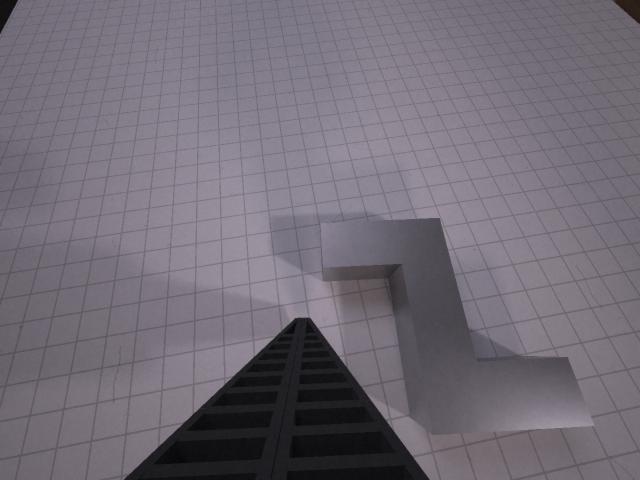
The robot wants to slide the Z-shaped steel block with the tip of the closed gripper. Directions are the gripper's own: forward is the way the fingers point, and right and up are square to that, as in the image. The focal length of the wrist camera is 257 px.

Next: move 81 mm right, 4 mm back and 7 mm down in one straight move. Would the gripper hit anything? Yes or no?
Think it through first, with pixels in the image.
Path of the gripper's tip: (303, 330) to (444, 338)
Height above the table: 12 mm to 12 mm
After 49 mm, a finger hits the Z-shaped steel block at (424, 381).
Answer: Yes

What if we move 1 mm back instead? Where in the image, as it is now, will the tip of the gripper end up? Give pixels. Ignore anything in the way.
(303, 331)
